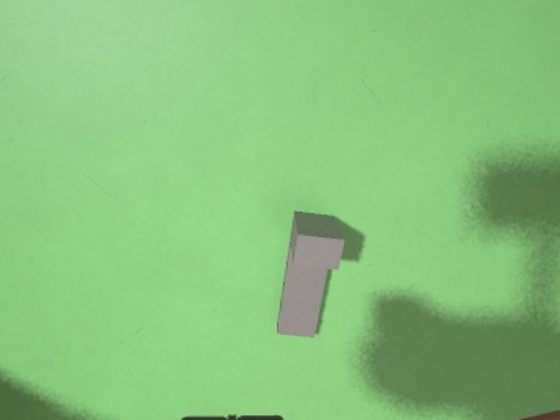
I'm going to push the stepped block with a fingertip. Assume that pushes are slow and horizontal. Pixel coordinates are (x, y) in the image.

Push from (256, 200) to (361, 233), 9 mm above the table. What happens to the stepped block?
It slides, and turns clockwise by about 65° (seen from above).
